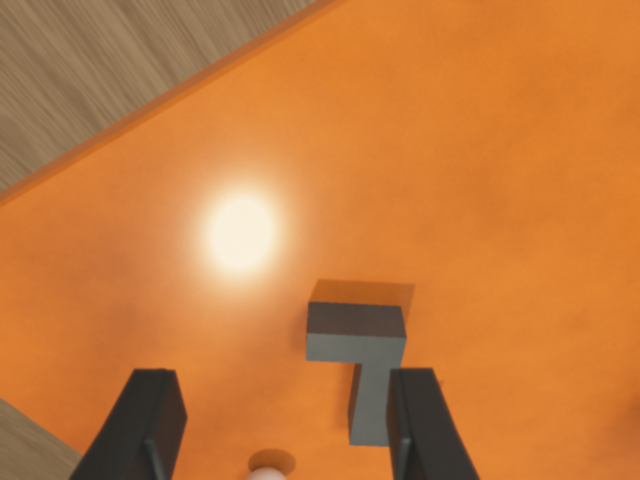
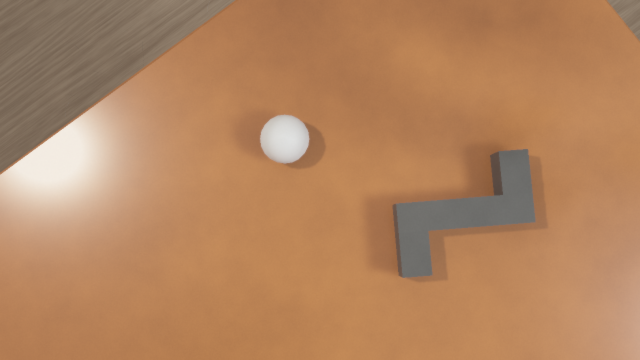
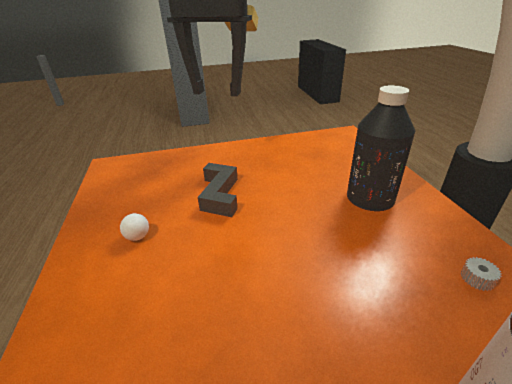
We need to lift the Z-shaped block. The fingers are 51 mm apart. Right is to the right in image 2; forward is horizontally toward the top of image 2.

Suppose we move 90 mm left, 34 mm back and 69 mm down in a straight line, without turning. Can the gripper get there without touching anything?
Yes
